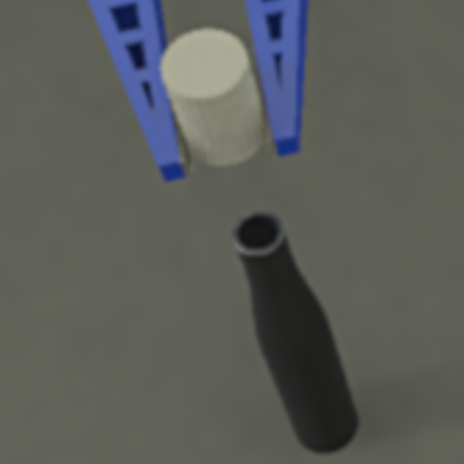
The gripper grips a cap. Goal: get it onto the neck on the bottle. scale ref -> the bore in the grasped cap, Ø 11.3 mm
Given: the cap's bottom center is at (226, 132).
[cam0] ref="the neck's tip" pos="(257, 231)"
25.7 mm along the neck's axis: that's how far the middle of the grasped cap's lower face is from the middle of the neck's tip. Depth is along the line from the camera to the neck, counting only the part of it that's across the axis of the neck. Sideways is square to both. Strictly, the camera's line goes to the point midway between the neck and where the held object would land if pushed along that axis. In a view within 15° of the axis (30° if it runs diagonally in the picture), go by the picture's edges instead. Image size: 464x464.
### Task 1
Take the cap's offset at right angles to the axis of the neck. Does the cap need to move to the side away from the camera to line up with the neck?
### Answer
No

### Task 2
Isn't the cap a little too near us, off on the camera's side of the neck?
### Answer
No

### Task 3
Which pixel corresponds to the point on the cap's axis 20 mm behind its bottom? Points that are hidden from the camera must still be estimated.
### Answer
(205, 67)

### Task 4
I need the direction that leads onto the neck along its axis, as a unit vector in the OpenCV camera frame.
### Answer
[0.04, 0.52, 0.86]

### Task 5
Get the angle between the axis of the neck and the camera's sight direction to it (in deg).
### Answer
34°

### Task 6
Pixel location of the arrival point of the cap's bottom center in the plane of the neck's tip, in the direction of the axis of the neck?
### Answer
(252, 205)

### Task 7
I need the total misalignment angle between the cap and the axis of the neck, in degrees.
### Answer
2°
